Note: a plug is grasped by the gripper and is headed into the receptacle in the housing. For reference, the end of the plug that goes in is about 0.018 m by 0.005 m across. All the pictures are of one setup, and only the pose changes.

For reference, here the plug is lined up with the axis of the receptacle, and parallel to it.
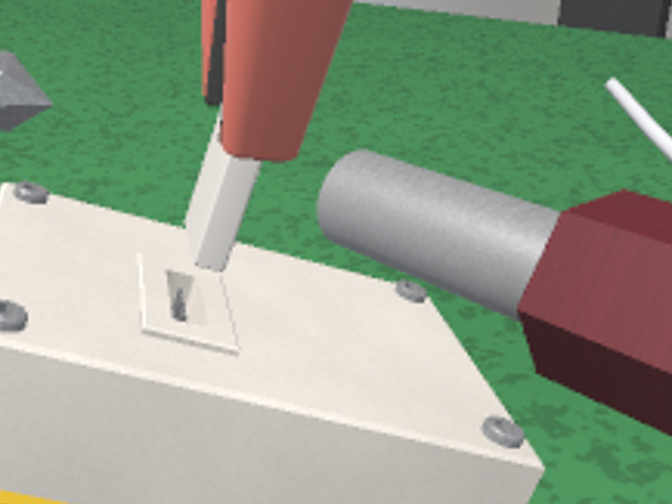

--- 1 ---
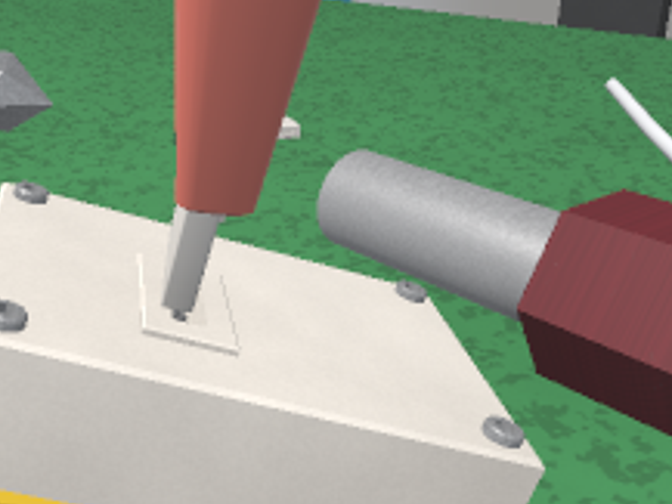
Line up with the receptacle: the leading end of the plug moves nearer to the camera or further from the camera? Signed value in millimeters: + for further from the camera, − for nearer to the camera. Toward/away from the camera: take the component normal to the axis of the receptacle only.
1.4
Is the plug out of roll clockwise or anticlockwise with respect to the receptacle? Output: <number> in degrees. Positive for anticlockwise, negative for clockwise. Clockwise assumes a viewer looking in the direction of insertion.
-3
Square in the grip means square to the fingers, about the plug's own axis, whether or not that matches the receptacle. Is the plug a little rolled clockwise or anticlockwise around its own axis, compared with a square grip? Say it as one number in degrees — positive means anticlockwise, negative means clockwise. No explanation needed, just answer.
-1
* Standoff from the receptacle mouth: 4.5 mm

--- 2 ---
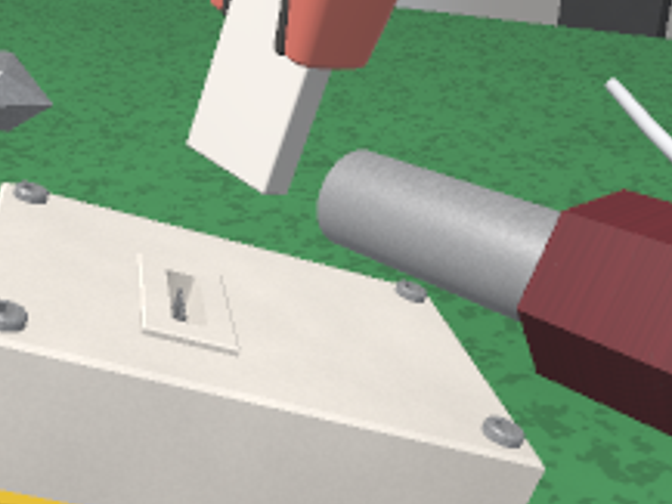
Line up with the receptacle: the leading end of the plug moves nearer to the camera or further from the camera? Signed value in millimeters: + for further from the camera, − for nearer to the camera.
5.2
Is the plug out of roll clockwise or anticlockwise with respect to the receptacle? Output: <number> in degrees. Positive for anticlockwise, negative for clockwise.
34
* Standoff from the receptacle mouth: 23.5 mm

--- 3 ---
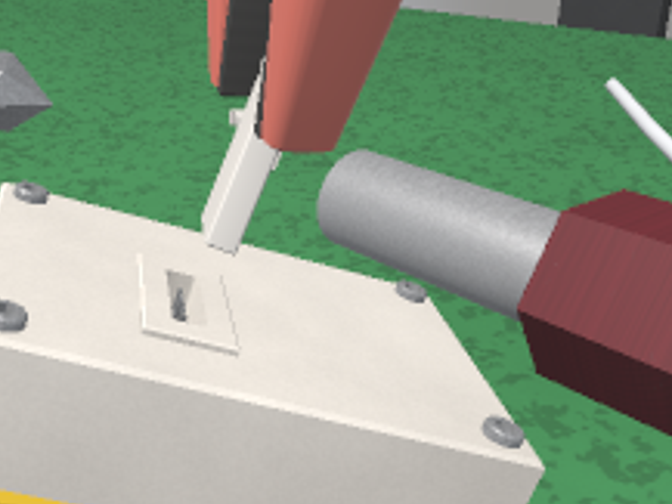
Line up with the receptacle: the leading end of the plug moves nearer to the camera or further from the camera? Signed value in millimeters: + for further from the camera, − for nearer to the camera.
-2.1
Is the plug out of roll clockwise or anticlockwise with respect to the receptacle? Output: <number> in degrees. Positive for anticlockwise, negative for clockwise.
-6
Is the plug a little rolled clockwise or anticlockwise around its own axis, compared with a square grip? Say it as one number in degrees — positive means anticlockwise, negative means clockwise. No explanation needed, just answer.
-15
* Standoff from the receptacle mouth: 10.6 mm

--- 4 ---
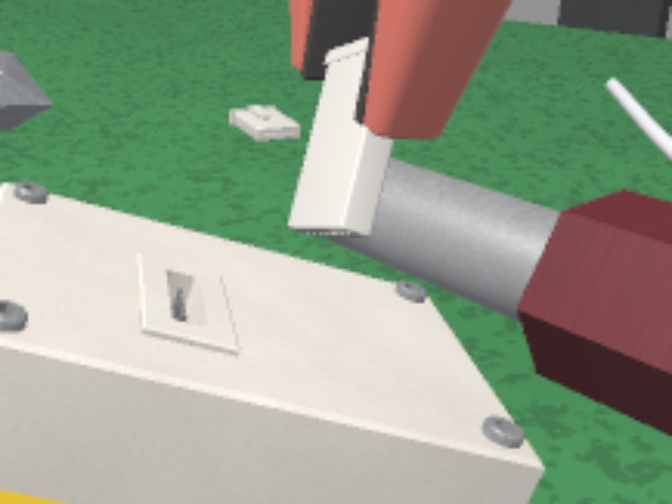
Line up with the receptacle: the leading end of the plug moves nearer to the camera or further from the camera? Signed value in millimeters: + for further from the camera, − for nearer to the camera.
3.8
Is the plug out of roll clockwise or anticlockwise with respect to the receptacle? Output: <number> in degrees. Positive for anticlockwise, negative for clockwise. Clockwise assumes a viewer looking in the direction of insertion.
8
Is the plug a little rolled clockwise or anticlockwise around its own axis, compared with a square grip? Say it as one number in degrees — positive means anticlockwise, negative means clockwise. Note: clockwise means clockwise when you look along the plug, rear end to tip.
-1
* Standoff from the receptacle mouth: 18.8 mm

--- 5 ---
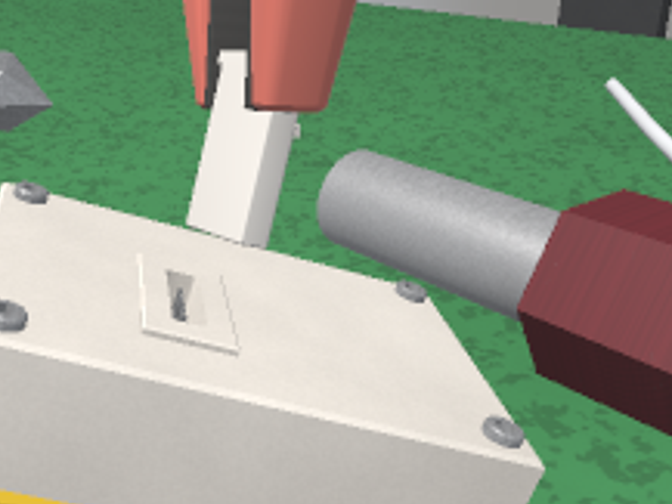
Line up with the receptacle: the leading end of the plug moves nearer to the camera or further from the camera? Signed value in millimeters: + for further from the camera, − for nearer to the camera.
-1.2
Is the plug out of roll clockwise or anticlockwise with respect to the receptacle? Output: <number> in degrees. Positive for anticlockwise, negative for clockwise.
19
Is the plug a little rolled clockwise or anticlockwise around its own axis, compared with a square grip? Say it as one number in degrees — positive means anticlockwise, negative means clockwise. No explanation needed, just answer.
12
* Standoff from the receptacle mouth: 11.1 mm
